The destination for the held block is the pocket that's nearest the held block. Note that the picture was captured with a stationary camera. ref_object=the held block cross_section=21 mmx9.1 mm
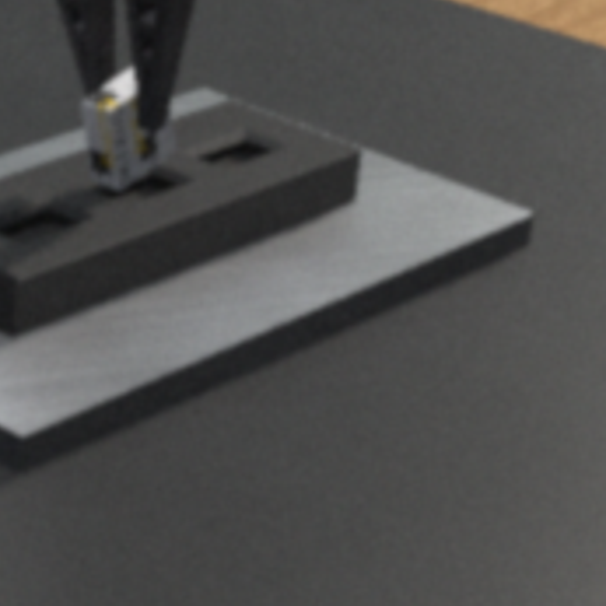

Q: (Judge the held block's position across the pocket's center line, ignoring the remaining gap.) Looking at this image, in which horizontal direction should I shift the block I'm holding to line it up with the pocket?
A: To the right.
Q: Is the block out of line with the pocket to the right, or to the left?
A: left
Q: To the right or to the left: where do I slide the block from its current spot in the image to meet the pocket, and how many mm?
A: To the right, 1.7 mm
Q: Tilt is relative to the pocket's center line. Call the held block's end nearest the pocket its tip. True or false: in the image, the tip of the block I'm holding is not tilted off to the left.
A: True
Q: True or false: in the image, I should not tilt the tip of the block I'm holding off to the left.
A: False
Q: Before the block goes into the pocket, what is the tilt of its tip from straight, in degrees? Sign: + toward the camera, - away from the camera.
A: -9.6°
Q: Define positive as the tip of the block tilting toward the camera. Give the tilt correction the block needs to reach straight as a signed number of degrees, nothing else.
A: 9.6
